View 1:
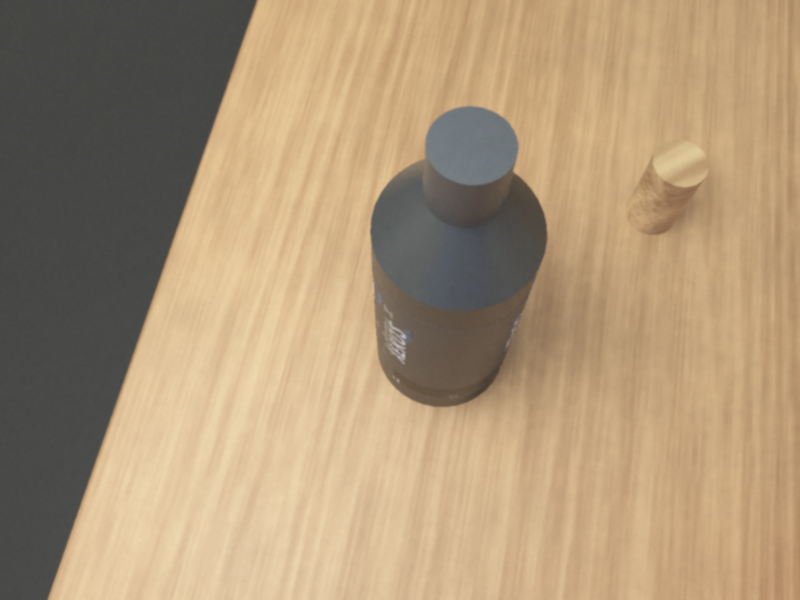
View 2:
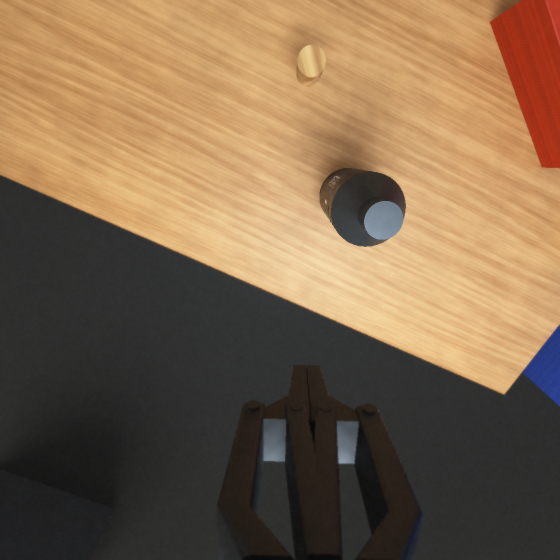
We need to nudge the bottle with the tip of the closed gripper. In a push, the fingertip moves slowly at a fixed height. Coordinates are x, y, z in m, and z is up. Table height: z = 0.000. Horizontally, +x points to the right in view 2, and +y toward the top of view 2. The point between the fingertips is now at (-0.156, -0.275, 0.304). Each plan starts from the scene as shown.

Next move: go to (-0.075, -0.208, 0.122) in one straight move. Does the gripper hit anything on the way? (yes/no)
yes

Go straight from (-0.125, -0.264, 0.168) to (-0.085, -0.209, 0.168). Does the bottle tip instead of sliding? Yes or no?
Yes

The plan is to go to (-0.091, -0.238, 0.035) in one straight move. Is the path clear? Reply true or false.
false
